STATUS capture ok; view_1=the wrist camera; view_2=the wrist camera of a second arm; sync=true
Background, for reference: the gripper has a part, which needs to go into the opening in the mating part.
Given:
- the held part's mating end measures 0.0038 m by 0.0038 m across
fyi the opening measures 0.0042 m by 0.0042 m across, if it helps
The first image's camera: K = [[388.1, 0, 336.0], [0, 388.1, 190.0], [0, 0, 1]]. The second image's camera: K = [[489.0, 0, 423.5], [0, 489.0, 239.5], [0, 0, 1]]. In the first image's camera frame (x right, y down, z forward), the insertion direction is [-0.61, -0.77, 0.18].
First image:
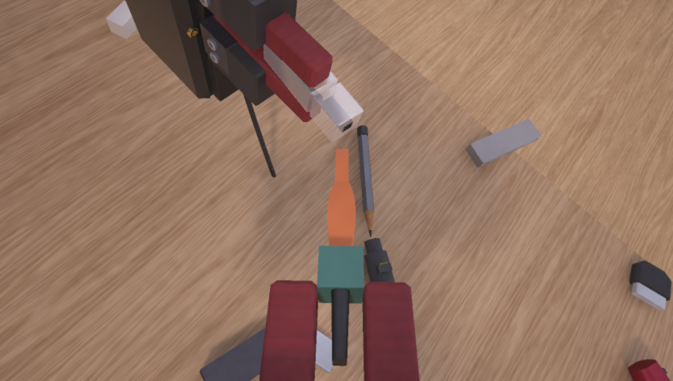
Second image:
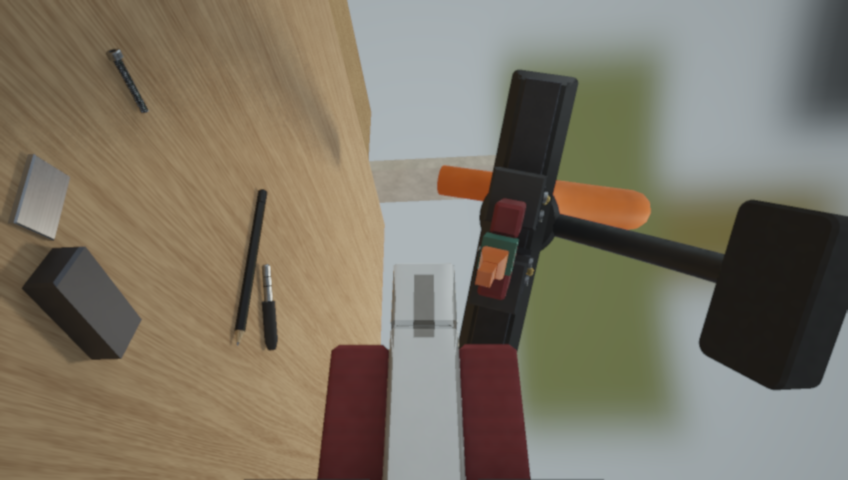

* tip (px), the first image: x=342, y=152
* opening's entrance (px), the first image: x=347, y=127
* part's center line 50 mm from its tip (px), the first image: x=340, y=315
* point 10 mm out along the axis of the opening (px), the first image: x=364, y=147
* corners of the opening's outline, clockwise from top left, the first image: x=344, y=126, x=353, y=121, x=350, y=127, x=342, y=132
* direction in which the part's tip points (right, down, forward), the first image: [0.02, -0.82, 0.57]
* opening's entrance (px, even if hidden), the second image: x=423, y=280
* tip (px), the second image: x=483, y=279
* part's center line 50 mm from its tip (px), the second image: x=500, y=248
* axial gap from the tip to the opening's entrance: 11 mm
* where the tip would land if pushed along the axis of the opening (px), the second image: x=487, y=317
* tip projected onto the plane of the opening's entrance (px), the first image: x=320, y=125
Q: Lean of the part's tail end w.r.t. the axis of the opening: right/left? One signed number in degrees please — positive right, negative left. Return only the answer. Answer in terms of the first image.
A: -28.2
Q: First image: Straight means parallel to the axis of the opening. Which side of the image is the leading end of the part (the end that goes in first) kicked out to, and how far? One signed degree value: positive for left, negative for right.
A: -28.2°
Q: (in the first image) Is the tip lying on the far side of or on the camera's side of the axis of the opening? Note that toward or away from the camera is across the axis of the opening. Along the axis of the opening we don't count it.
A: camera's side
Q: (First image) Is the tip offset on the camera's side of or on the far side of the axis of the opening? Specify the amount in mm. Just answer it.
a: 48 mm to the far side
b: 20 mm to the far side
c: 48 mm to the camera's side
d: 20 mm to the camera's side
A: d
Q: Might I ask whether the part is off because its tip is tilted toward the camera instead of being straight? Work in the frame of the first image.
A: No
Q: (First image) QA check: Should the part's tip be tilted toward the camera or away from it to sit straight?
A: The tip should be tilted 34.3° toward the camera.
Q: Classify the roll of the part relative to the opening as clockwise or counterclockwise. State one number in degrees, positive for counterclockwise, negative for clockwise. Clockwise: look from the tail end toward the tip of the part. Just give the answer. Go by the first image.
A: 5.2
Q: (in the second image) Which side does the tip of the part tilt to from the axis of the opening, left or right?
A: left
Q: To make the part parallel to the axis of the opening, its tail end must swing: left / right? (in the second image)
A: left
